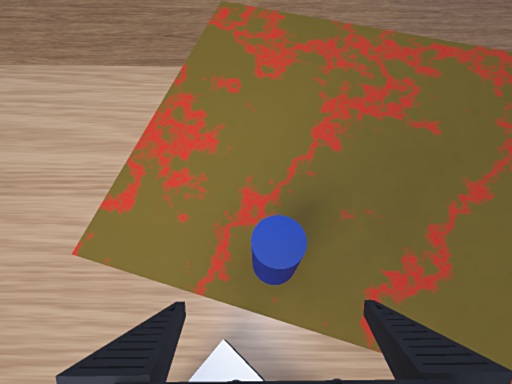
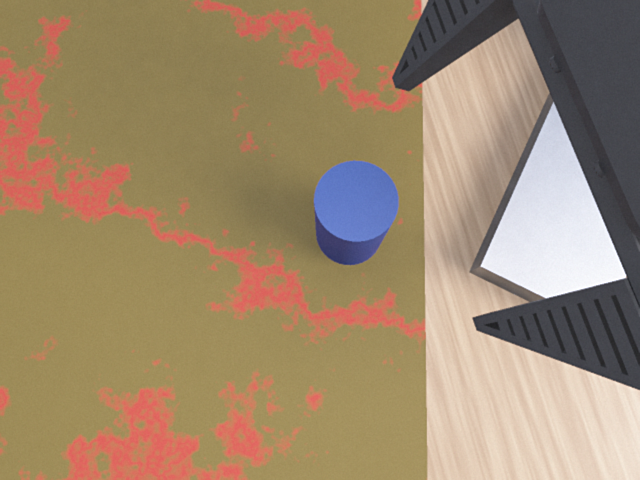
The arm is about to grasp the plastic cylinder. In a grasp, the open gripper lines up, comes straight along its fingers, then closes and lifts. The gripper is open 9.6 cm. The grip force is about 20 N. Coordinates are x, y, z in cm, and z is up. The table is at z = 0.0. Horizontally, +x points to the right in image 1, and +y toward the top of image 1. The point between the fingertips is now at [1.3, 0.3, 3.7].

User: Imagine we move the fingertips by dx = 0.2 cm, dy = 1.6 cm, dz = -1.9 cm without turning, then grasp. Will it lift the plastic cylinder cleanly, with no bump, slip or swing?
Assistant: No.

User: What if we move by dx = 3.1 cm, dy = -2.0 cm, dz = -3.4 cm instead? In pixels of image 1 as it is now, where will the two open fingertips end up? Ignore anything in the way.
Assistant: [245, 350] and [403, 349]

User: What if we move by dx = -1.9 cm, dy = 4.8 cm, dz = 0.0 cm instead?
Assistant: [163, 224] and [320, 223]

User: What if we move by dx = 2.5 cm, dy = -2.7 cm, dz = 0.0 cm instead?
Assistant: [230, 366] and [424, 364]

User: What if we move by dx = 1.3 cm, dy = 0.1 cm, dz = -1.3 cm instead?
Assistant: [213, 309] and [379, 307]

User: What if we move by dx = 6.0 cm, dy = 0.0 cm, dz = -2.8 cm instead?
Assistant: [292, 313] and [445, 312]

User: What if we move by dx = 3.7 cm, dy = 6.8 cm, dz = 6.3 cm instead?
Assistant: [253, 133] and [465, 132]
